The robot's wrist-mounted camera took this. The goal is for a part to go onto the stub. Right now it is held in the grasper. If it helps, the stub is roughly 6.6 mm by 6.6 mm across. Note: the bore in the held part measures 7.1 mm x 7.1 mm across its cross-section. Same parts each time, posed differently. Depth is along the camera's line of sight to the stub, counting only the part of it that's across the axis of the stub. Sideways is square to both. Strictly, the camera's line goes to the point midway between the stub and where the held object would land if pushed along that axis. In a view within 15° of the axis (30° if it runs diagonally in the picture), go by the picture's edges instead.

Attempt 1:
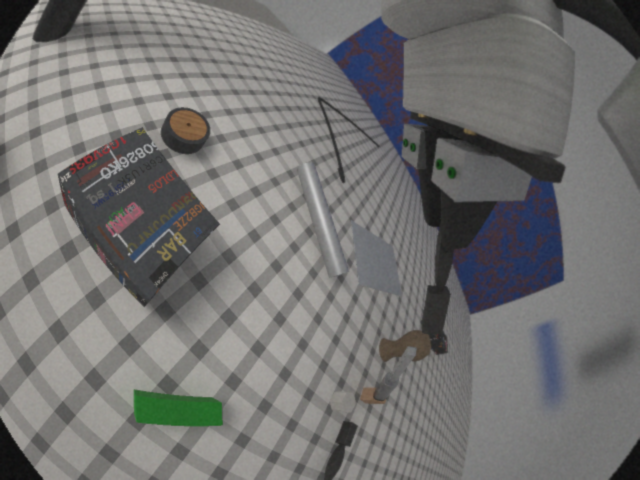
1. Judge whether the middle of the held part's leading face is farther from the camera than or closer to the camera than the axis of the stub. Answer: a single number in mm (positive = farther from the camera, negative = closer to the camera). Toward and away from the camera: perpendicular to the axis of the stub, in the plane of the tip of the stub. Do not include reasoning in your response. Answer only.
-2.3
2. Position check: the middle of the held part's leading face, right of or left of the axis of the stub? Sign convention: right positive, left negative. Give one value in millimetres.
3.0
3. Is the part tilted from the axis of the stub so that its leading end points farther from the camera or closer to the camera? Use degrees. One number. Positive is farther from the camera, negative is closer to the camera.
-17
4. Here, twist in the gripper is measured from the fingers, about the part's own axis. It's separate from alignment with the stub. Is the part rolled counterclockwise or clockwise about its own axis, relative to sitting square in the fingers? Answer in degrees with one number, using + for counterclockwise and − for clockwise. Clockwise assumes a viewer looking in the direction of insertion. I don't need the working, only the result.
-24
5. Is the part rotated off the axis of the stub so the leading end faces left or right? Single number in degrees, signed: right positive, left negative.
17
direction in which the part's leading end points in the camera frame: [0.00, 0.98, 0.20]

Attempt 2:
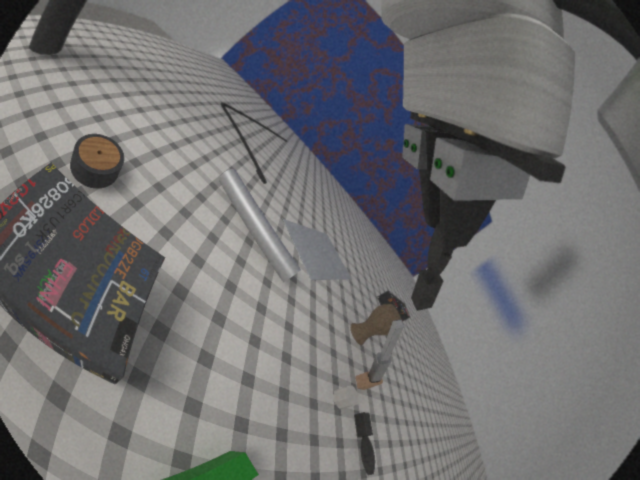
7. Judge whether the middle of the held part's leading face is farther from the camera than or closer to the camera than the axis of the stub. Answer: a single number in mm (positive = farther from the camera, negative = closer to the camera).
7.2
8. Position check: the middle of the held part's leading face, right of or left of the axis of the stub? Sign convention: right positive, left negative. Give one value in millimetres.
8.8
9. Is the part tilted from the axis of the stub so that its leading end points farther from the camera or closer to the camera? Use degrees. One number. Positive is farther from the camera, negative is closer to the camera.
1
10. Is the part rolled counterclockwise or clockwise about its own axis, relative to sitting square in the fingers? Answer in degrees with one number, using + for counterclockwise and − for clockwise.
0
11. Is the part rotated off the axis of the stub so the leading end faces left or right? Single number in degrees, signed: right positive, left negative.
1
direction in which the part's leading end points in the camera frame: [0.04, 0.81, 0.59]
